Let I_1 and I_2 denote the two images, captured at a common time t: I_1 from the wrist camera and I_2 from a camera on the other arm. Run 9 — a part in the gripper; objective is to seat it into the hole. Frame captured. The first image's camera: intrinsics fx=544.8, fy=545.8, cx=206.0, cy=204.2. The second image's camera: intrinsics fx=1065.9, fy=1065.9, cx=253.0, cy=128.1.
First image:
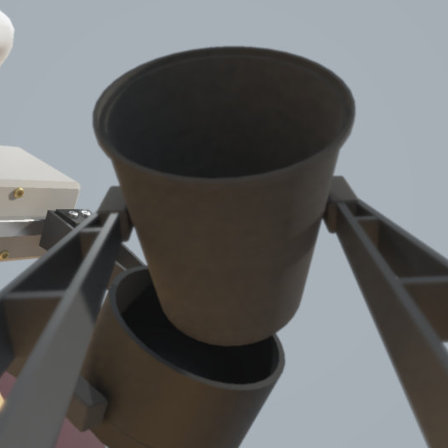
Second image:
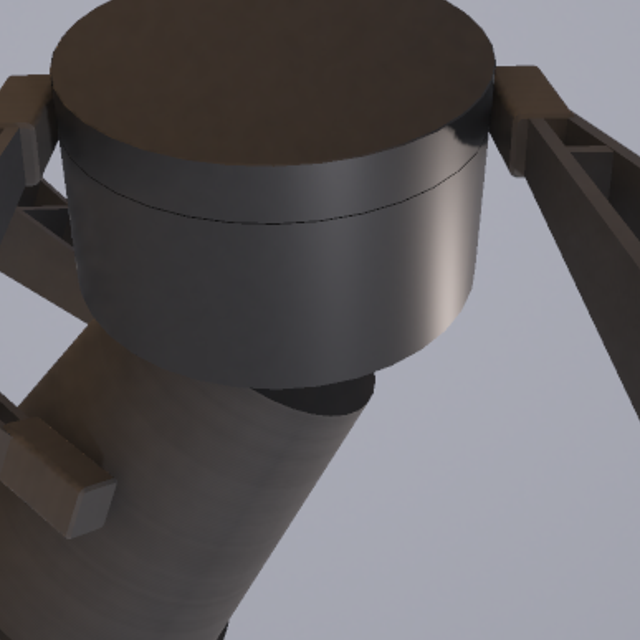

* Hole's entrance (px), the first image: [199, 319]
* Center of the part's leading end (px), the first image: [230, 285]
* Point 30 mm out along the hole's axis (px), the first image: [239, 239]
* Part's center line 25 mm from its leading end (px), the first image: [227, 223]
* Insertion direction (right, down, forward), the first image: [-0.40, 0.86, 0.31]
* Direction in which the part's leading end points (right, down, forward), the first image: [0.06, 0.76, 0.65]
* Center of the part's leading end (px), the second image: [267, 314]
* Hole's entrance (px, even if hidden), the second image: [275, 248]
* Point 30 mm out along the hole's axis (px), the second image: [277, 393]
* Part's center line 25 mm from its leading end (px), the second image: [190, 417]
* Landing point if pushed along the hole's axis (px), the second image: [265, 229]
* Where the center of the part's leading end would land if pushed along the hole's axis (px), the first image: [207, 330]

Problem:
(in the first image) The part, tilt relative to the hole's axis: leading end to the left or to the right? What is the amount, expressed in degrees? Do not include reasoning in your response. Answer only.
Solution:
19 degrees right

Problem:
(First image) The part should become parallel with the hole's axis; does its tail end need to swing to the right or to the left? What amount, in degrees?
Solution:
19 degrees right

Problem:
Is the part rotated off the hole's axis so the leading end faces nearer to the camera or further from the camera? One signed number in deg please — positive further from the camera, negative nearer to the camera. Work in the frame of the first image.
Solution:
28

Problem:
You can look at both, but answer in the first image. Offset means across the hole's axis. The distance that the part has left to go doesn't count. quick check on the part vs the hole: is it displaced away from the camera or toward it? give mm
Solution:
toward the camera, 3.6 mm

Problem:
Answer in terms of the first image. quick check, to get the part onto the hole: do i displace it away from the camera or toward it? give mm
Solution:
away from the camera, 3.6 mm

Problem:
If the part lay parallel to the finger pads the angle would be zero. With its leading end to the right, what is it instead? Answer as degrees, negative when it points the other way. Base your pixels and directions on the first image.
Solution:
0
